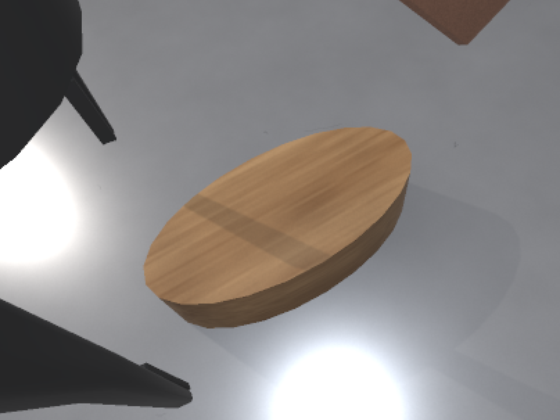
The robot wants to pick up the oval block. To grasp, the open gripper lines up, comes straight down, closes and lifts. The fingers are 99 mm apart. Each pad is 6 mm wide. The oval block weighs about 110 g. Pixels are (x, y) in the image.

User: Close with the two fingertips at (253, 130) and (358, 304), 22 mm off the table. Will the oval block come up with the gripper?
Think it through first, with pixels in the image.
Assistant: Way in: clear.
The fingers overlap it by 11 mm from their tips.
Width at the pads: 57 mm
Once gripped, the pads press on it about 5° from head-on.
Weight: about 110 g
Center of mass: (289, 226), 7 mm horizontally from the middle of where it's gripped
The pads can hold that.
Answer: Yes.
